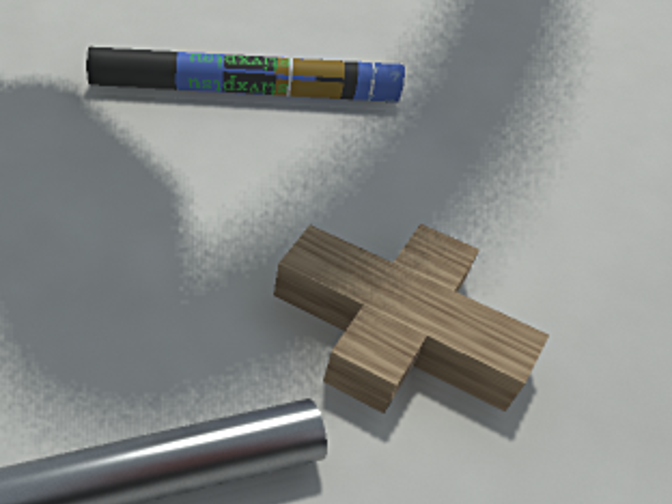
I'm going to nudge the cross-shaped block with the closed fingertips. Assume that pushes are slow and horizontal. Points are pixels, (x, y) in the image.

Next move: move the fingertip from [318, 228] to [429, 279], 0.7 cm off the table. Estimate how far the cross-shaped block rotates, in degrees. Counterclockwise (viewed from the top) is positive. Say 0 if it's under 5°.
-24
